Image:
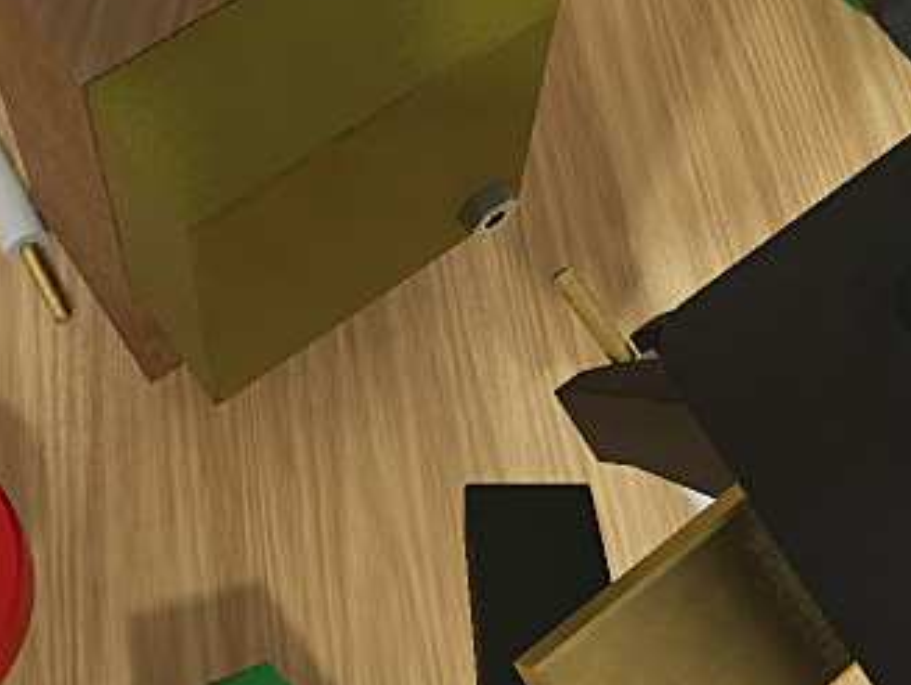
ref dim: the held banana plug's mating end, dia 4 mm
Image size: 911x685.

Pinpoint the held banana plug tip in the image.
[560, 271]

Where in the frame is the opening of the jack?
[495, 219]

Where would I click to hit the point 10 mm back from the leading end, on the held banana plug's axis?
[598, 323]

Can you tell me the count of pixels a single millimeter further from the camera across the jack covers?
1.8

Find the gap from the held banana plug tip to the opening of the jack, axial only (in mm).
13.3

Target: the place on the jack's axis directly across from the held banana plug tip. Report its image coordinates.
[546, 281]

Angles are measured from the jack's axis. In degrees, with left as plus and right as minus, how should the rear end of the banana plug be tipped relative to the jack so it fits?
-4°

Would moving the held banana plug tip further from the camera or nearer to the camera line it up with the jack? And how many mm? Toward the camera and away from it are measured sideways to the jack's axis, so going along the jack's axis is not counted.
1.1 mm nearer

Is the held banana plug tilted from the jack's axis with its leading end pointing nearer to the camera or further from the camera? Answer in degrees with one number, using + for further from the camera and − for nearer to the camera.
-7
